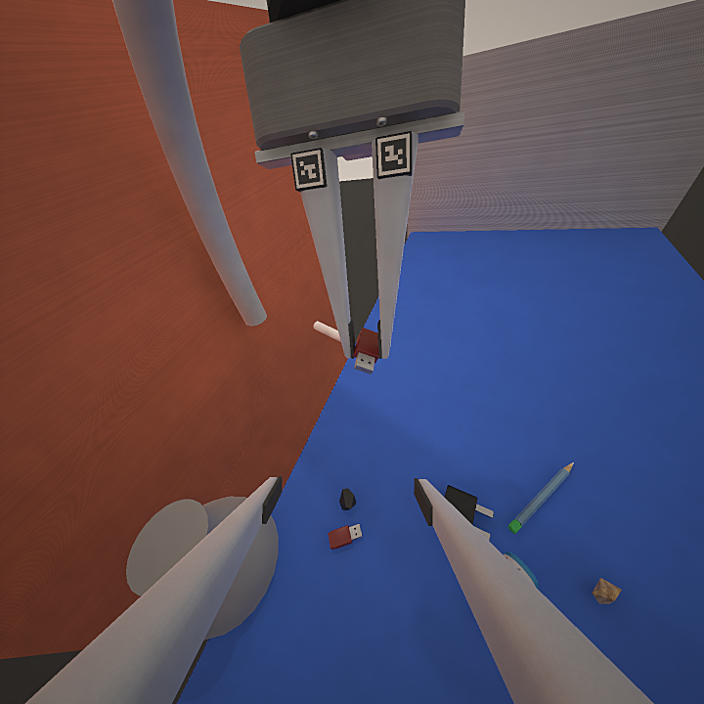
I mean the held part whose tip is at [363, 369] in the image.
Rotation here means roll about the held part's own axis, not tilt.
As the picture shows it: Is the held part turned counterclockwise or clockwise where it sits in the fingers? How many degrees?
Clockwise, 27°
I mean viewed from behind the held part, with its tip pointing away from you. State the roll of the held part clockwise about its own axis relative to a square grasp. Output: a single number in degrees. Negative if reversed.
-27
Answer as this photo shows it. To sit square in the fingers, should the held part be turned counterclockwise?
Yes
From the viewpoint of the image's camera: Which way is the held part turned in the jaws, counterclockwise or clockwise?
Clockwise
